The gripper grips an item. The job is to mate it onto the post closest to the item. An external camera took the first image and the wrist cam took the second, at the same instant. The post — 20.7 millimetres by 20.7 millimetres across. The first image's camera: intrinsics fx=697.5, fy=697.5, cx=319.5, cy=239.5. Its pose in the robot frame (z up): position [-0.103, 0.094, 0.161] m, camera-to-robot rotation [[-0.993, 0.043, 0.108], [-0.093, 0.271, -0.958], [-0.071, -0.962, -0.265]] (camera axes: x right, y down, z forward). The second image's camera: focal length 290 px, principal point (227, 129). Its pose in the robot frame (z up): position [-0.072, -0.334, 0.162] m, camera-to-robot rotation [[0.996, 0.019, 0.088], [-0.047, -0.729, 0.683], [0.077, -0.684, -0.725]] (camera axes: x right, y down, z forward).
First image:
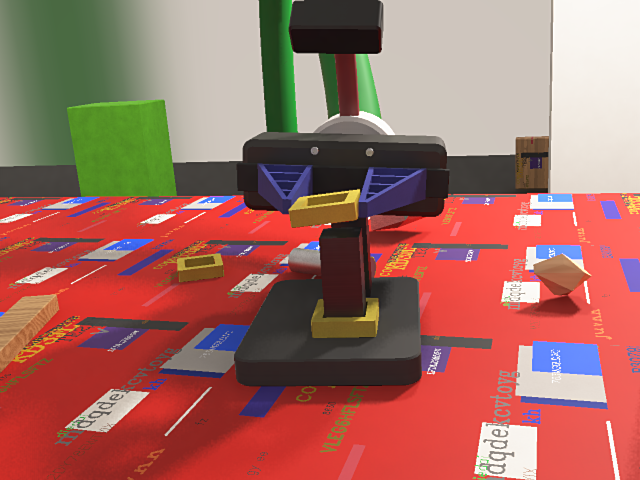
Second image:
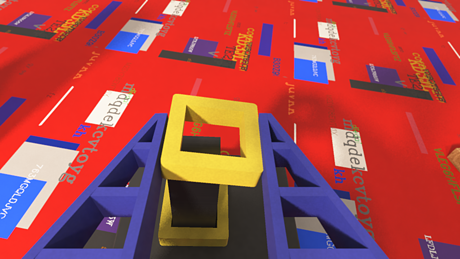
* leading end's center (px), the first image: (327, 216)
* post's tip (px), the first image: (340, 232)
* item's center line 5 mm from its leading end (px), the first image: (326, 207)
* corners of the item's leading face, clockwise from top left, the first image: (301, 213), (362, 205), (356, 220), (290, 228)
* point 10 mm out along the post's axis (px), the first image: (339, 214)
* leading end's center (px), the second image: (211, 145)
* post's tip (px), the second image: (195, 154)
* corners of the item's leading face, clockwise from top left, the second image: (172, 110), (251, 119), (257, 187), (160, 179)
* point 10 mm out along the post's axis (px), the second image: (195, 138)
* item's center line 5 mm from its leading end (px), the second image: (213, 137)
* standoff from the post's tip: 8 mm
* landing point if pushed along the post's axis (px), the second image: (210, 158)
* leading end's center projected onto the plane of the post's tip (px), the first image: (329, 232)
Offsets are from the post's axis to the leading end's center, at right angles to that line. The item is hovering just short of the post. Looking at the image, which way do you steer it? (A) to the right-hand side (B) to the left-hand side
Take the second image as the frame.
B
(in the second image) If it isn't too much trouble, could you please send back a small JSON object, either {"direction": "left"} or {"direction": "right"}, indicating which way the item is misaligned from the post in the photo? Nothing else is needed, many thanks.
{"direction": "right"}
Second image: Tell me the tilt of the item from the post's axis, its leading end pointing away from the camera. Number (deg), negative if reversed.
1
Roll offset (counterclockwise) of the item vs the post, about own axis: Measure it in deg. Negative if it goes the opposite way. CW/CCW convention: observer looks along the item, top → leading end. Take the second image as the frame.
-1
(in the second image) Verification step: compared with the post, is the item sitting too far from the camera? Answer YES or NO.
NO
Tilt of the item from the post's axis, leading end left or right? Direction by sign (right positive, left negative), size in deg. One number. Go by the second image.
-5
